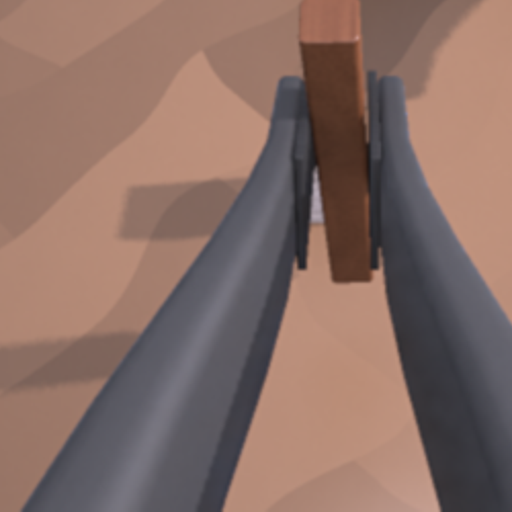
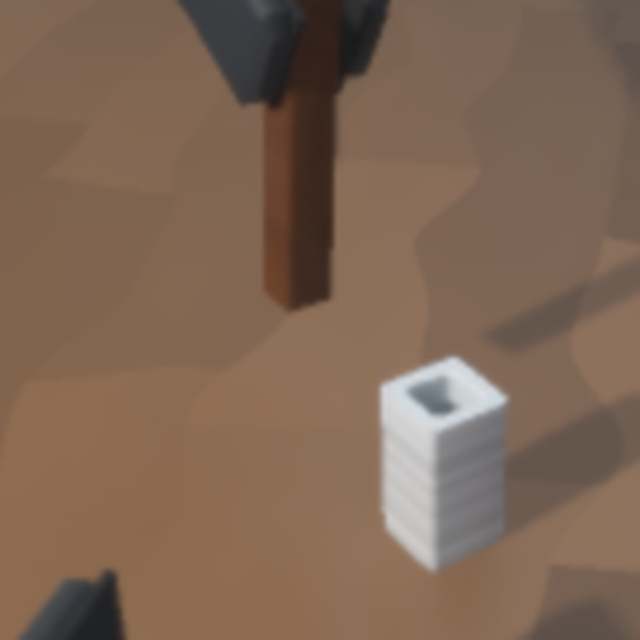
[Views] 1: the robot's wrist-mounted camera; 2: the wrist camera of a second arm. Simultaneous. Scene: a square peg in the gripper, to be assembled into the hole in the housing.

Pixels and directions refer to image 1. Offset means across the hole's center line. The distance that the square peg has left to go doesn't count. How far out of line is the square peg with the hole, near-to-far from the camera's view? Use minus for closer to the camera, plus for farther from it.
-26.4 mm
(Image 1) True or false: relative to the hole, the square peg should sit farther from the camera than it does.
True
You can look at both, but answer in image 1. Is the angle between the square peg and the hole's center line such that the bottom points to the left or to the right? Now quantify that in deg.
2.3° right
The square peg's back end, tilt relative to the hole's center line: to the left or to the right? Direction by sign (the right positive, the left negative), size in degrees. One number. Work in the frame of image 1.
-2.3
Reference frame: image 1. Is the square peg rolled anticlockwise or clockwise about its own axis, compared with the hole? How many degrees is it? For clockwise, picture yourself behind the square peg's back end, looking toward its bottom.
0.0°
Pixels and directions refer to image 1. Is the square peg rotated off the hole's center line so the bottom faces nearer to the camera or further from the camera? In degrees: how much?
1.2° nearer
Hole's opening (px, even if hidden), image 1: [324, 138]
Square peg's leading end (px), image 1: [352, 263]
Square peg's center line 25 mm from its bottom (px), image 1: [345, 185]
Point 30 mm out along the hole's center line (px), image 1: [320, 40]
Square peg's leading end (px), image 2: [297, 294]
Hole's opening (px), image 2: [444, 393]
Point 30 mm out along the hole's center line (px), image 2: [447, 174]
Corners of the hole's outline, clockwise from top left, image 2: [402, 389], [451, 370], [485, 398], [436, 418]
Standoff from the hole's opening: 2.8 mm
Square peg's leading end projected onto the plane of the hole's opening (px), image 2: [298, 312]
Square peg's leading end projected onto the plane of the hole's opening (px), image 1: [352, 270]
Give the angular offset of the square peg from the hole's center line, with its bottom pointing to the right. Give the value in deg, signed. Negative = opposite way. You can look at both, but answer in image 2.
-2.6
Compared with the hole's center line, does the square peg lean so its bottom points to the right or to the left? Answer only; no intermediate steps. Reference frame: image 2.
Left
